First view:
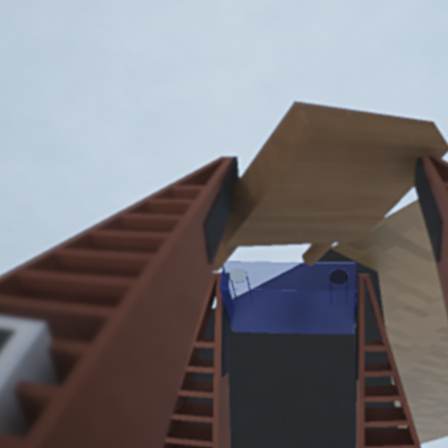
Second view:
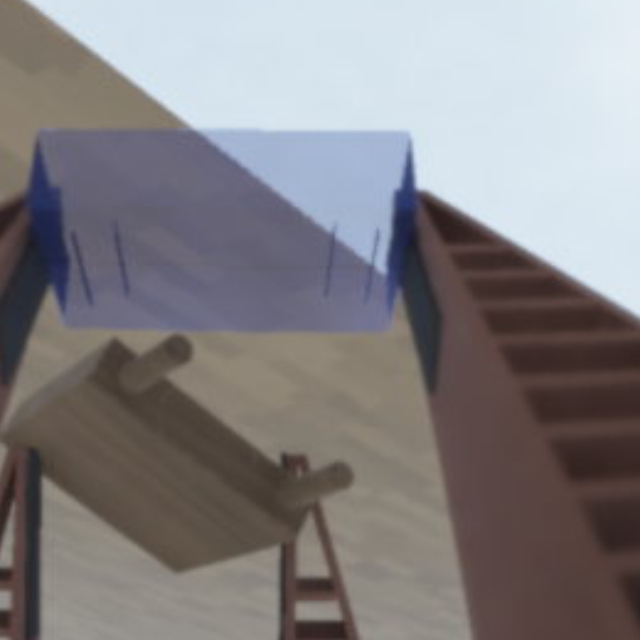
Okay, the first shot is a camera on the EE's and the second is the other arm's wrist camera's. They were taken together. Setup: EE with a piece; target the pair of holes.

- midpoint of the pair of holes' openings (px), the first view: (288,275)
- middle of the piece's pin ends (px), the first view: (262,262)
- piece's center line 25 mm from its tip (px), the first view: (312,206)
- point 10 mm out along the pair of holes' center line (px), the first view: (285,255)
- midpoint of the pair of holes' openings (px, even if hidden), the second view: (226,296)
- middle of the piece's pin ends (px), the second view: (265,413)
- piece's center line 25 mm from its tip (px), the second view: (174,456)
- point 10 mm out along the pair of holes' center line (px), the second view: (228,332)
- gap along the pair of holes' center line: 18.1 mm
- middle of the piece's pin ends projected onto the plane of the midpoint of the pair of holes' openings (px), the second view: (267,355)
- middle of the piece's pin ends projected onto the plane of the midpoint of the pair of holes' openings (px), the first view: (268,299)

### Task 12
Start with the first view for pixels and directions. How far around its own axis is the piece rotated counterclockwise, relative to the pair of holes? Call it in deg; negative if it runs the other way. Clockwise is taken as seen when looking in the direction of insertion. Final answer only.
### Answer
26

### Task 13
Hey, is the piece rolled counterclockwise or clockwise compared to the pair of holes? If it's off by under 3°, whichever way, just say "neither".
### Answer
counterclockwise

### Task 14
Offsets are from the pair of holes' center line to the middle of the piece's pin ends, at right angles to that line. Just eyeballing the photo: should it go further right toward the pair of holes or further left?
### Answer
It should go further right.

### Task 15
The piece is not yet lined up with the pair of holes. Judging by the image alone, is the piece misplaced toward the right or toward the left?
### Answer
Toward the left

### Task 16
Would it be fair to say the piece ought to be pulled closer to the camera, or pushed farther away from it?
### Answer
pushed

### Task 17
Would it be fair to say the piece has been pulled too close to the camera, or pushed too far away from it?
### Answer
pulled

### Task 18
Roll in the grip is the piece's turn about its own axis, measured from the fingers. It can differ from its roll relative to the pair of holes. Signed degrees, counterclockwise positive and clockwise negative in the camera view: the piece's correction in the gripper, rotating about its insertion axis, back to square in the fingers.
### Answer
-27°

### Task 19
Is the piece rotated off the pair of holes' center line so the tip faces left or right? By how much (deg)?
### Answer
32° left
